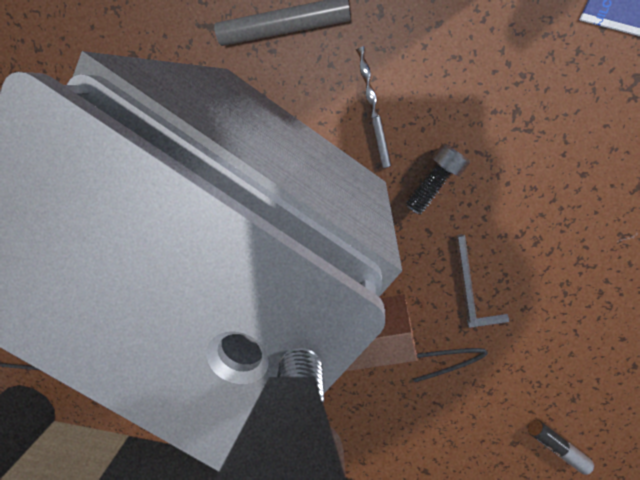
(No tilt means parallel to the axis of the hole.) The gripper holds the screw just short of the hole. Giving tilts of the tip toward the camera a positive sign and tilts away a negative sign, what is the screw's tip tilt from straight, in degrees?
-8°
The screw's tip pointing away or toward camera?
away
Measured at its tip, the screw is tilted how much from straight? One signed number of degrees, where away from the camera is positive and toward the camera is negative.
+8°
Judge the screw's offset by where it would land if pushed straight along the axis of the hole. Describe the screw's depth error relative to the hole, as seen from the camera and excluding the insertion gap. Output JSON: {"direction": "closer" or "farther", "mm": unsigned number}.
{"direction": "closer", "mm": 6.1}
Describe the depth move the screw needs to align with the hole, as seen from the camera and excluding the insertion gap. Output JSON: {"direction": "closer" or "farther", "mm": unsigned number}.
{"direction": "farther", "mm": 6.1}
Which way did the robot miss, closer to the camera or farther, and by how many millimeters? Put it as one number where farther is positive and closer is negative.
-6.1 mm
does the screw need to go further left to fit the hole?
yes
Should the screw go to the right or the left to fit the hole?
It should go to the left.
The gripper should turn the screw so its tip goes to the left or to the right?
So the tip goes to the right.
